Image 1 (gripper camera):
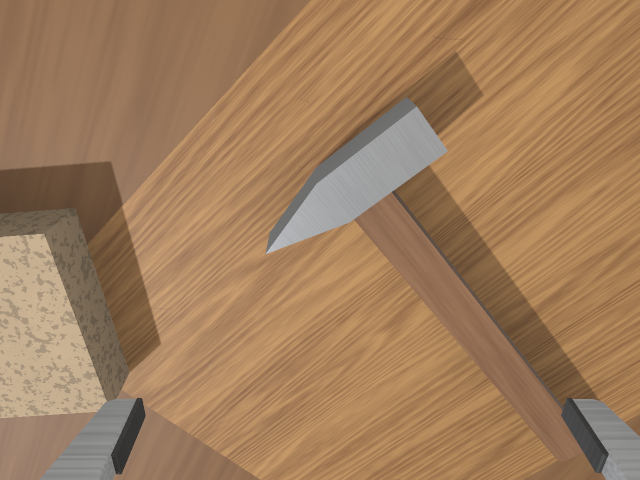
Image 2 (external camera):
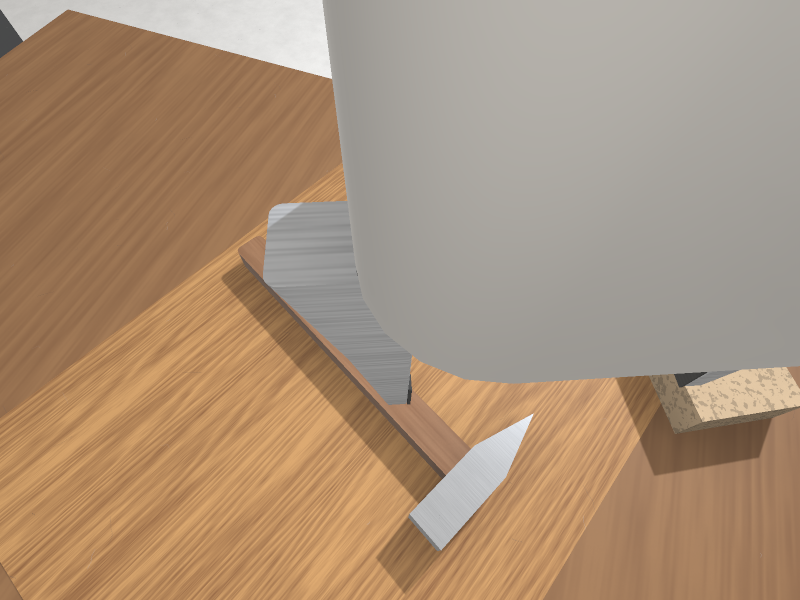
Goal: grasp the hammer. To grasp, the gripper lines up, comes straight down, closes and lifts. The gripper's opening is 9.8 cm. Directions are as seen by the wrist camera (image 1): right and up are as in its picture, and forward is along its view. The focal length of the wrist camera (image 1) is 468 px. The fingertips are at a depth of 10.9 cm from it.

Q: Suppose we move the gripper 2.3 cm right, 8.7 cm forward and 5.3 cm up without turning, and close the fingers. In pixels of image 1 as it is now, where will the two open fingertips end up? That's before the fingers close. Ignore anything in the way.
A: (277, 204) and (510, 206)

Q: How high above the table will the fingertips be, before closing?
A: 3.7 cm

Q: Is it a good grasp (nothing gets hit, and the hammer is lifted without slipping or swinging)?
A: No.
